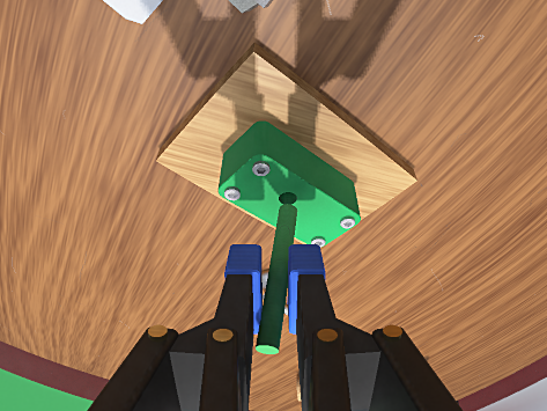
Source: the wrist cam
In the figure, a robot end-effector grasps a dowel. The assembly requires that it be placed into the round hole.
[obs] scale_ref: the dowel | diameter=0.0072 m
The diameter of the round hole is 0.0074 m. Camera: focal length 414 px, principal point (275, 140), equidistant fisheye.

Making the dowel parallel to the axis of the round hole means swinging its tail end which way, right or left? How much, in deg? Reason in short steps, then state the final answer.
Leading end at (288, 210)
50 mm back along its center line: (270, 328)
If it were straight, that would be at (291, 328)
The difference has a component of 21.1 px left
At about 3.23 px/mm, that's 21.1 / 3.23 = 6.5 mm
Its tail end leans asin(6.5 / 50) = 7° that way, so its leading end points right
Final answer: right, 7°

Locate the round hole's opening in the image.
(287, 198)

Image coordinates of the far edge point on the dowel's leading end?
(288, 216)

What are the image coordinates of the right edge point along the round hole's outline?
(297, 198)

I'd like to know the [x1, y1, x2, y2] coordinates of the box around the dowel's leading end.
[279, 204, 297, 216]

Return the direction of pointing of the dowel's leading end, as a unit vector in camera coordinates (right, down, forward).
[0.13, -0.63, 0.77]

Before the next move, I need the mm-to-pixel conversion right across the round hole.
2.5

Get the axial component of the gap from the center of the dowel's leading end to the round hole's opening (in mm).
6.9 mm

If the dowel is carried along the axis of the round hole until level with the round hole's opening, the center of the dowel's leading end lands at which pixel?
(287, 197)

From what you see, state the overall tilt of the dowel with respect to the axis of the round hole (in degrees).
7°
